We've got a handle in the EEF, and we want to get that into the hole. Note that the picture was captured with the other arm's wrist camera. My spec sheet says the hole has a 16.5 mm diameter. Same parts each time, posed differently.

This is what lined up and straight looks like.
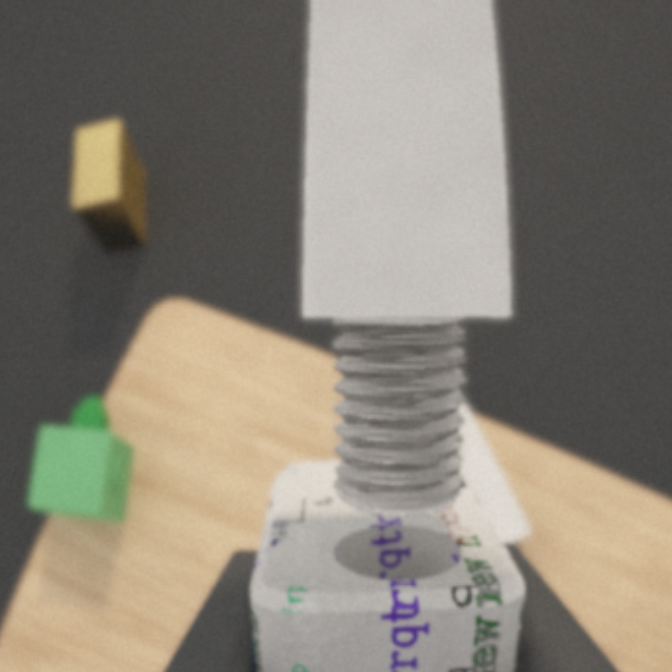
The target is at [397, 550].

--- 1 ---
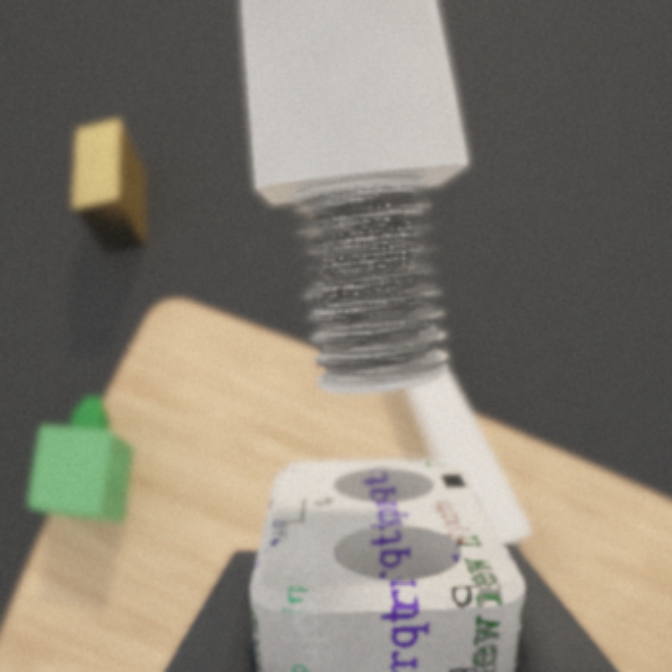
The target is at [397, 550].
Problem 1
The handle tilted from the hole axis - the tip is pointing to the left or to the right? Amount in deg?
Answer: right, 6°
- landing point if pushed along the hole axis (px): [382, 551]

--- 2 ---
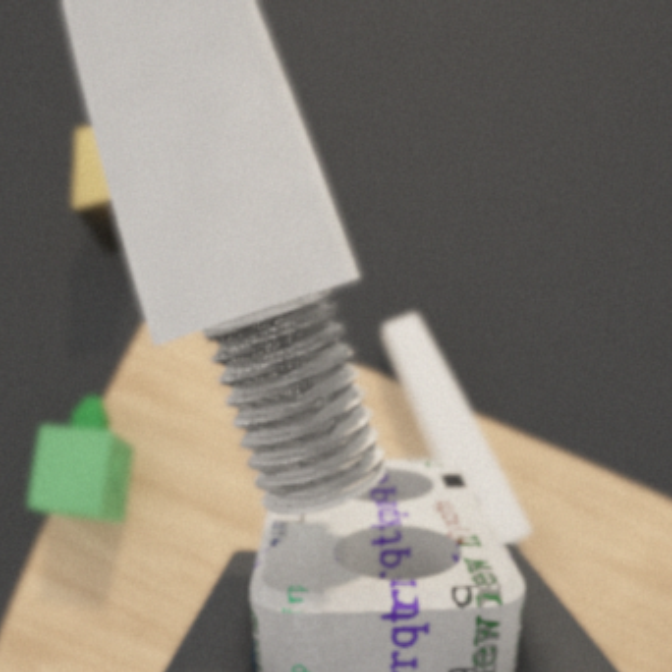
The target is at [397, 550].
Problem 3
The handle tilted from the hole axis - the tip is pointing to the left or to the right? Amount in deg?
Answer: right, 16°
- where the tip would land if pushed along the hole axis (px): [327, 559]

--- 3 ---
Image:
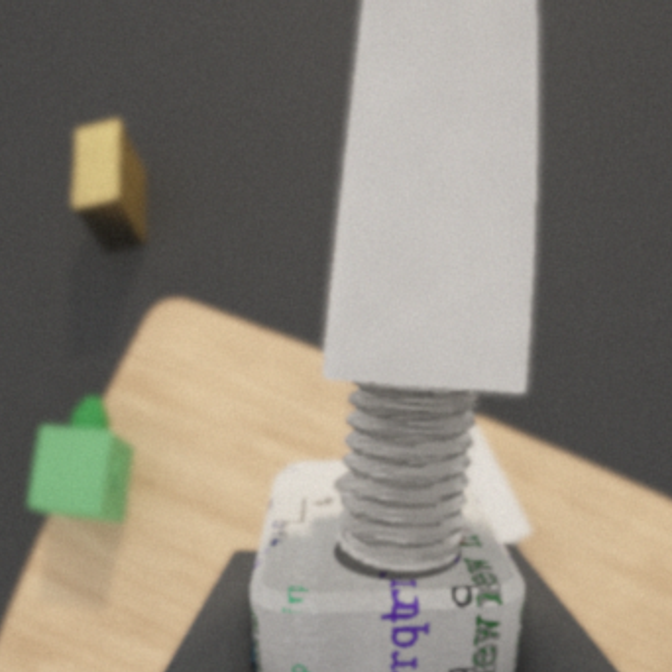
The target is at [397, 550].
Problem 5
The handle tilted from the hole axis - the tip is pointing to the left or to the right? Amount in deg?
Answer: left, 5°
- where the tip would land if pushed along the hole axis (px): [398, 549]

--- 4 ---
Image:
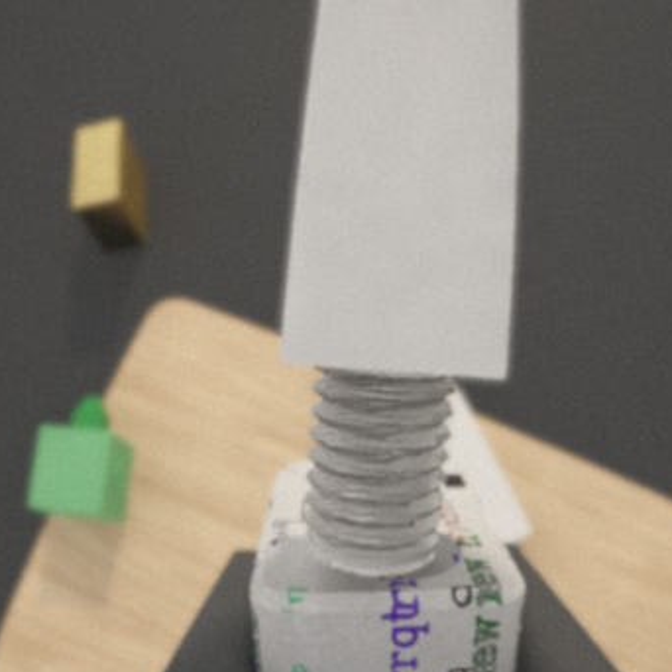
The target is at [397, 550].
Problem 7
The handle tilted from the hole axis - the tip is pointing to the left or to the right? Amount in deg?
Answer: left, 5°
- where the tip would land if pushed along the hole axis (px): [369, 573]

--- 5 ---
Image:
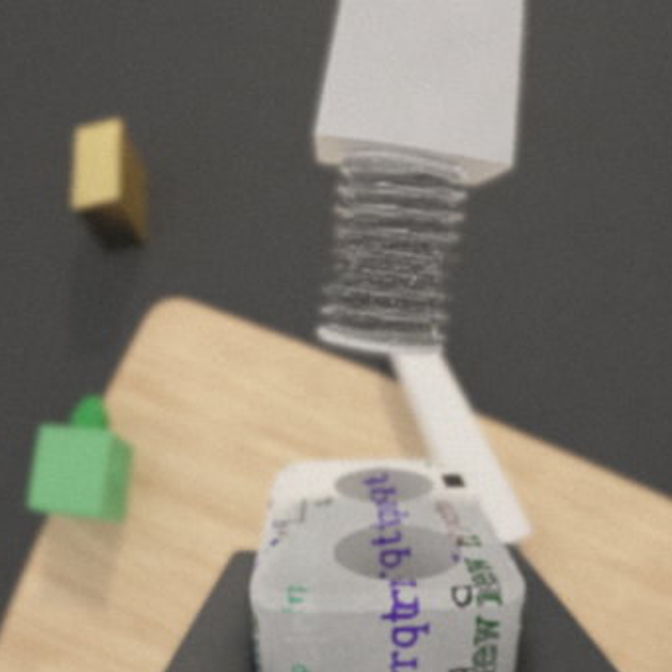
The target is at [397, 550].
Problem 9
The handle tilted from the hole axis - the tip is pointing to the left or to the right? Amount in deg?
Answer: left, 8°
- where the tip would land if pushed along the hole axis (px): [379, 535]

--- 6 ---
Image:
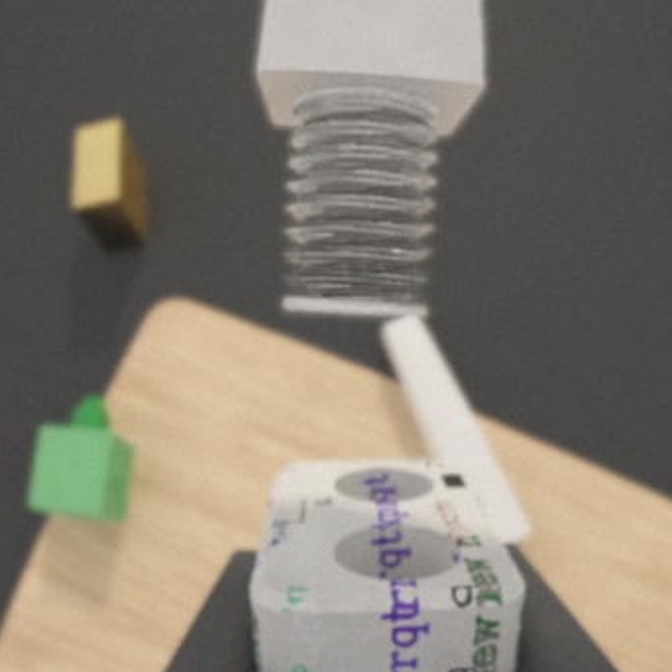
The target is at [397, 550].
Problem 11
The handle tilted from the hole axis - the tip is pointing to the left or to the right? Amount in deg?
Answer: left, 4°
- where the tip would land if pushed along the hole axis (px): [357, 572]

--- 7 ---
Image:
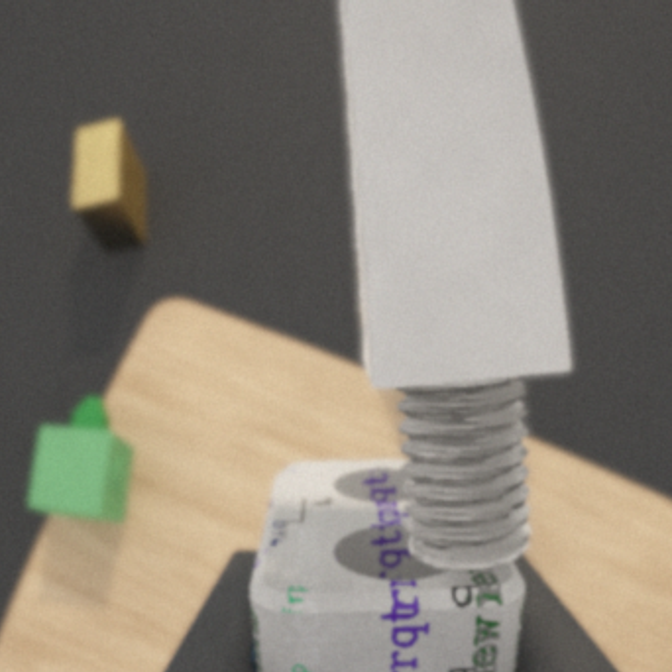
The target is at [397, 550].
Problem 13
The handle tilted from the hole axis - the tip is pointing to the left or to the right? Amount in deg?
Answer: right, 6°
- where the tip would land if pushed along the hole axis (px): [469, 551]
